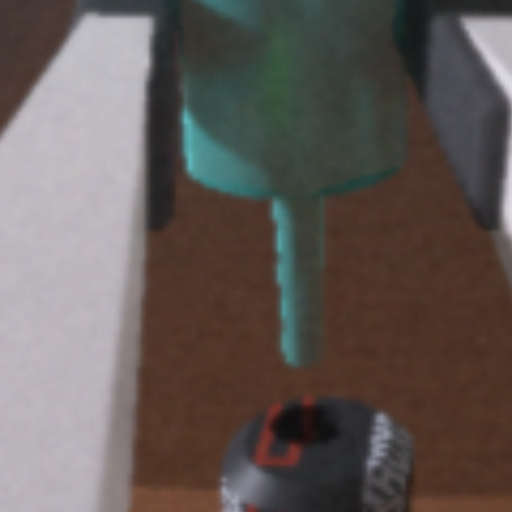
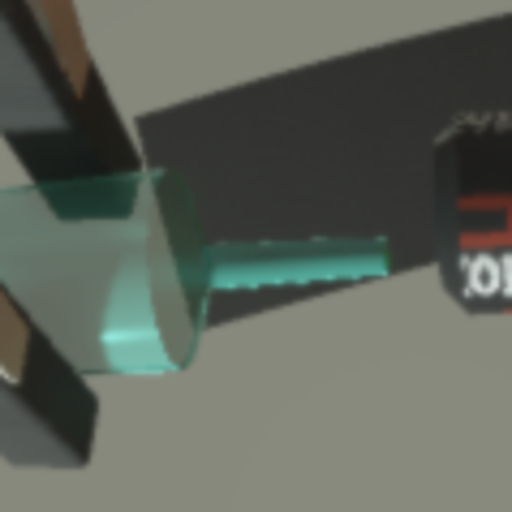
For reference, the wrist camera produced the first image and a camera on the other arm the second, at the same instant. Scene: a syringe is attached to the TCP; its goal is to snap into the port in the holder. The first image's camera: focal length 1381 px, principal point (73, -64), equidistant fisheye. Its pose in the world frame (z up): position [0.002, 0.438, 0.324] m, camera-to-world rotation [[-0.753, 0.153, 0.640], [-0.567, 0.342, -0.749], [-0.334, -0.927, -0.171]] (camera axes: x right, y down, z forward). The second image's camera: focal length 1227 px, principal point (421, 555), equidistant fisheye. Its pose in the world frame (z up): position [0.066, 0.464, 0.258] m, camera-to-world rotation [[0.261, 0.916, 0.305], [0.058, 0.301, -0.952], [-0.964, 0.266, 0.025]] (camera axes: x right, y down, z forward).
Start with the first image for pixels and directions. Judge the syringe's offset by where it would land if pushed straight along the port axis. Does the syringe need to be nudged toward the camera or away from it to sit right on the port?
Toward it
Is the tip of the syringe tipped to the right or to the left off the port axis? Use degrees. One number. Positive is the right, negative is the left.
0
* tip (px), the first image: (303, 357)
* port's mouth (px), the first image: (308, 424)
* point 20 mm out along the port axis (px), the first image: (303, 240)
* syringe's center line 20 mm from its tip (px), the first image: (297, 169)
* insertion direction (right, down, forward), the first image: [0.09, 0.98, 0.19]
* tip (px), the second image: (386, 255)
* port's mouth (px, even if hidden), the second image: (443, 236)
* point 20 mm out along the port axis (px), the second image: (238, 248)
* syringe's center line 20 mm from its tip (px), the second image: (190, 268)
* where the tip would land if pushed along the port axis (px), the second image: (445, 253)
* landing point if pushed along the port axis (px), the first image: (305, 407)
